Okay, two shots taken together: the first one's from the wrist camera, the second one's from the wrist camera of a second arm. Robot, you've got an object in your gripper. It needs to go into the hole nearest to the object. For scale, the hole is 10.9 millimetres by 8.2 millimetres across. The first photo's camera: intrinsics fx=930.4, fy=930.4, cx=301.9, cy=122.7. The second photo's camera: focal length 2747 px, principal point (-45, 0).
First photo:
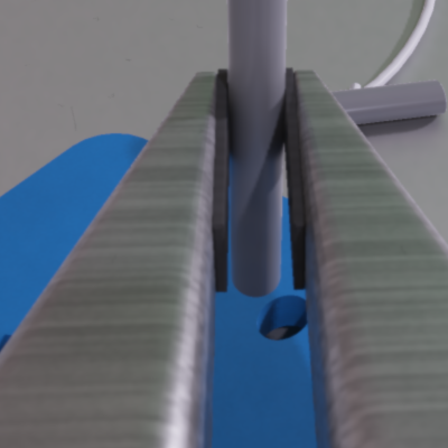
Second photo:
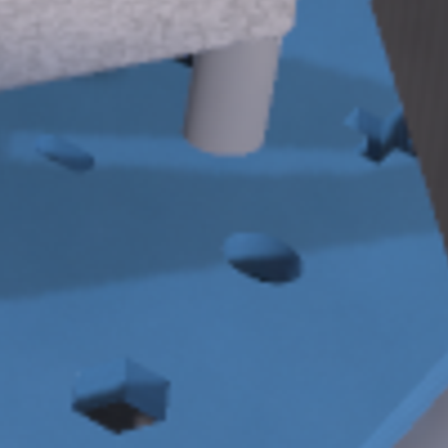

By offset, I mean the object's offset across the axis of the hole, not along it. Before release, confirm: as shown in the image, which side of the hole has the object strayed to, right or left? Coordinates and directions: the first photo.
Left
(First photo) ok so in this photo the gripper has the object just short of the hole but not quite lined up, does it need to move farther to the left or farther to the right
farther to the right
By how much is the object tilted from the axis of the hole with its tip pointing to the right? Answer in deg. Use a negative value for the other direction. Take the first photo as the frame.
-1
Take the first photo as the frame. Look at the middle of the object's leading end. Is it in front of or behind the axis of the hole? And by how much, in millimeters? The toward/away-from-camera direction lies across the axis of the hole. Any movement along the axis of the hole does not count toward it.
6.3 mm in front
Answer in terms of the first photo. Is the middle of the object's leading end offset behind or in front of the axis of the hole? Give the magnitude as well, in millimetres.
6.3 mm in front
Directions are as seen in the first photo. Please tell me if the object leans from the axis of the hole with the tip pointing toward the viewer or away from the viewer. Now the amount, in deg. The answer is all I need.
3° toward
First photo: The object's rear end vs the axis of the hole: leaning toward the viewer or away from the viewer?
away
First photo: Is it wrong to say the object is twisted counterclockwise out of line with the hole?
No
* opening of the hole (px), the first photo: (284, 317)
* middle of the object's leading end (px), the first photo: (255, 275)
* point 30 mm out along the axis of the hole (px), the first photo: (284, 175)
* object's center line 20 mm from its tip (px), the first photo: (256, 167)
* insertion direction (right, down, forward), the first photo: [-0.01, 0.82, 0.57]
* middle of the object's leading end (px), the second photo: (222, 136)
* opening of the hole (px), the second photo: (262, 257)
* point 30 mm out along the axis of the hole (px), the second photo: (285, 74)
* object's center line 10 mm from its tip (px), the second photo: (232, 75)
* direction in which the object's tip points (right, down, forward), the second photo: [-0.06, 0.77, 0.63]
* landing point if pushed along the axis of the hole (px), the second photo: (212, 230)
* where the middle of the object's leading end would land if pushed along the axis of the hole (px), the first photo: (257, 346)
